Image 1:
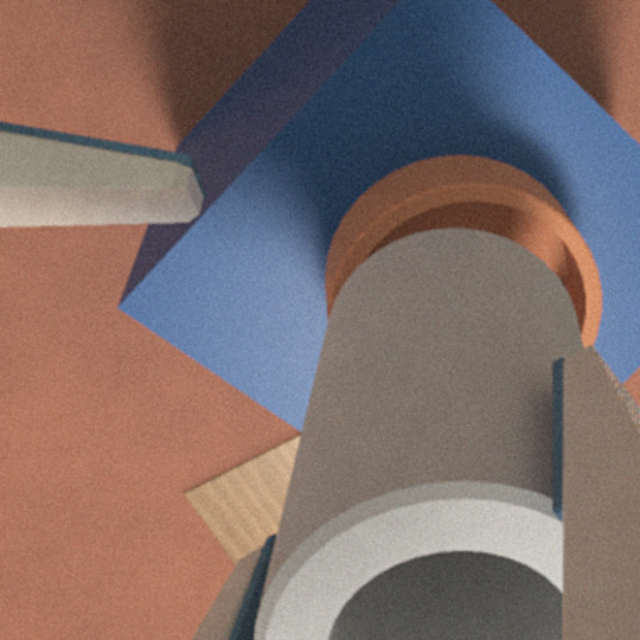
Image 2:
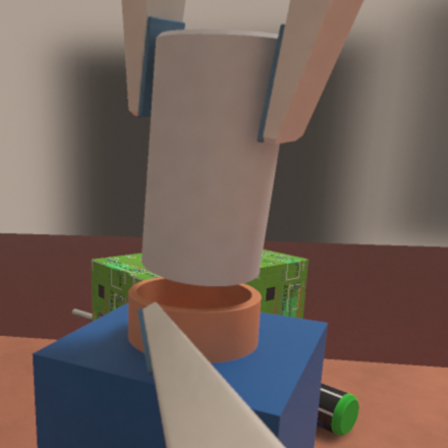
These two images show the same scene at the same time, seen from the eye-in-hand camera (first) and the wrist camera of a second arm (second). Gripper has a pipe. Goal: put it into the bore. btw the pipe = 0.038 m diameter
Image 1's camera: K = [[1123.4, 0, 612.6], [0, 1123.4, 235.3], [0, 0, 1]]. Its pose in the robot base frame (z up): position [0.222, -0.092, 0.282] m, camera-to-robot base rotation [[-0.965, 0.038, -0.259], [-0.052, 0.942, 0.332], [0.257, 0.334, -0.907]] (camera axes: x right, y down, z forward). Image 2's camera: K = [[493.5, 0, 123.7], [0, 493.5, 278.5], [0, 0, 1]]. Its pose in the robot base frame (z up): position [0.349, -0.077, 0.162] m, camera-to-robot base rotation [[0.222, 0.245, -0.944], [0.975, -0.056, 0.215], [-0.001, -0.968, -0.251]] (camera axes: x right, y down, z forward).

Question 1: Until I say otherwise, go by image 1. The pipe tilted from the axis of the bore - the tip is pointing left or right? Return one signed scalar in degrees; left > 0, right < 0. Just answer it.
-7
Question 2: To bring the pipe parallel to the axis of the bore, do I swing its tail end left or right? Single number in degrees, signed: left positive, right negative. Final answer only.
-7
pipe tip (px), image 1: (454, 345)
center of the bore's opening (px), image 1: (469, 315)
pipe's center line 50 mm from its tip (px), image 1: (455, 548)
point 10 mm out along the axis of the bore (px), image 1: (478, 341)
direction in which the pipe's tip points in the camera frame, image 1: [-0.13, -0.36, 0.92]
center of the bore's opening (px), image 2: (193, 291)
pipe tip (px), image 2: (199, 264)
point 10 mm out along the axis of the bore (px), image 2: (194, 262)
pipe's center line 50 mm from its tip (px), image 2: (217, 101)
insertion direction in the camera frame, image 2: [0.00, 0.97, 0.25]
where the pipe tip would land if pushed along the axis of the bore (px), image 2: (198, 294)
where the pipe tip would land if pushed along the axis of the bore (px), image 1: (446, 318)
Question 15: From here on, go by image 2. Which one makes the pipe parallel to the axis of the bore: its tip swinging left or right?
right
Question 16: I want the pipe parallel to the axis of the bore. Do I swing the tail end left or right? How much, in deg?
left, 4°
